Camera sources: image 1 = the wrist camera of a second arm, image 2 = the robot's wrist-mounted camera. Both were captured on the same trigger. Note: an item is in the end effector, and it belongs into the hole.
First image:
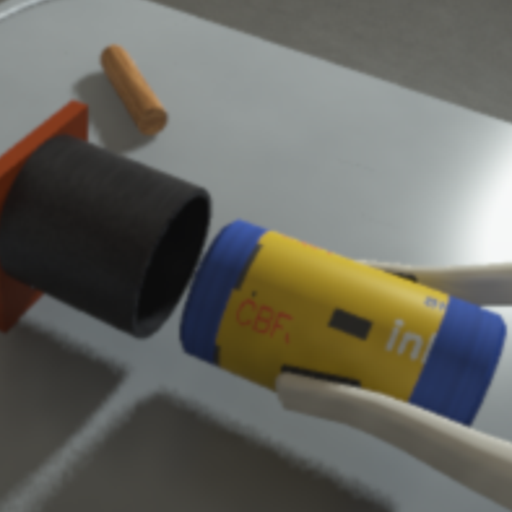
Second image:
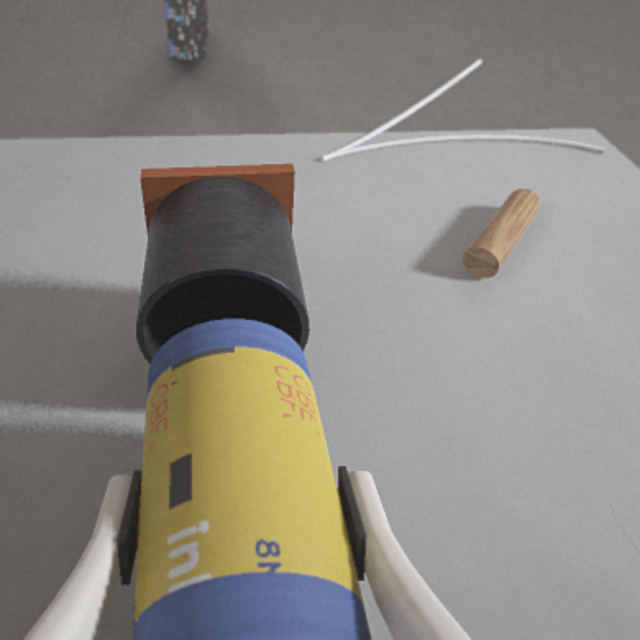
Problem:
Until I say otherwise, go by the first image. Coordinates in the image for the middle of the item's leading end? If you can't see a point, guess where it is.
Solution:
(208, 285)

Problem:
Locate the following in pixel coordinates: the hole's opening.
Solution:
(174, 265)

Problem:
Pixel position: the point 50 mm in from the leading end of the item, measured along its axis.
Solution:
(376, 352)

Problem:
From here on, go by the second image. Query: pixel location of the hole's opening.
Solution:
(223, 335)

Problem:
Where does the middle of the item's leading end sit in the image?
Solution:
(227, 372)

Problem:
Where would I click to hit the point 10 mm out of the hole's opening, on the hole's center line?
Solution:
(224, 363)

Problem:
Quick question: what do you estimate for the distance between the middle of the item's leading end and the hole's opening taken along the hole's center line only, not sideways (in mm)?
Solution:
10.9 mm

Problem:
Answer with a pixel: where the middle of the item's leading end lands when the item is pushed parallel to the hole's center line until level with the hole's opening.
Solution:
(226, 342)

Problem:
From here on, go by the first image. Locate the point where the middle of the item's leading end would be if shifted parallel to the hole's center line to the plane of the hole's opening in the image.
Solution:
(175, 270)

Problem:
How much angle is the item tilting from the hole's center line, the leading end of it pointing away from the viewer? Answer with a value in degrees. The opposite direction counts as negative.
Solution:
-1

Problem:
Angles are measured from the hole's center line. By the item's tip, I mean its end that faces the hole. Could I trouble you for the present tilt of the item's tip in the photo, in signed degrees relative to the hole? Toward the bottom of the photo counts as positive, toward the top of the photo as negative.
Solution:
+2°

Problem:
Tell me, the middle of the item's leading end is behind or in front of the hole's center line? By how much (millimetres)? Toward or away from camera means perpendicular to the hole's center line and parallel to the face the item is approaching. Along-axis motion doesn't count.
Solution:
Behind, 2.5 mm

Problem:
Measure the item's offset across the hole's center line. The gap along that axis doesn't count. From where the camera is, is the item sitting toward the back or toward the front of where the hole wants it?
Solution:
back

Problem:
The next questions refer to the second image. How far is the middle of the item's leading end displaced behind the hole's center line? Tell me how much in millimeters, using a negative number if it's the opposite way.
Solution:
+2.6
